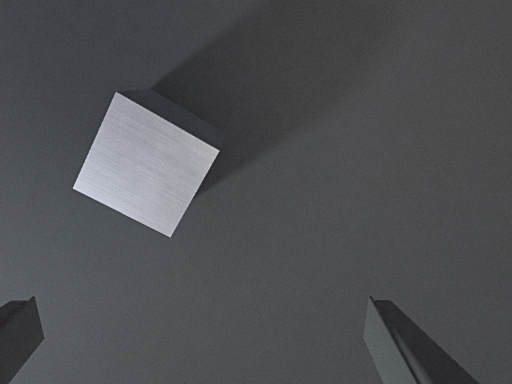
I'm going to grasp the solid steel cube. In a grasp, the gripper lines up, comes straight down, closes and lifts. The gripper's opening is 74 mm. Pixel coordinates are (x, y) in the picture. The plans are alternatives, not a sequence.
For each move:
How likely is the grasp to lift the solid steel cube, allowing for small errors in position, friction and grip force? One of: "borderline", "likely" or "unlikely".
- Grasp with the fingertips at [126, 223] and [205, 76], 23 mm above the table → likely
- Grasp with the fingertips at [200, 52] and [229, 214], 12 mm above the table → unlikely
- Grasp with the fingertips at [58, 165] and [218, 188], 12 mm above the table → borderline
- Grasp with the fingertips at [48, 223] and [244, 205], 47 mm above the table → unlikely
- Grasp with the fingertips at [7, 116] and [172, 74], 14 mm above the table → unlikely
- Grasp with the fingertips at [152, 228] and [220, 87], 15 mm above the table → likely
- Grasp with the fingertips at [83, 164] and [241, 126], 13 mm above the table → likely
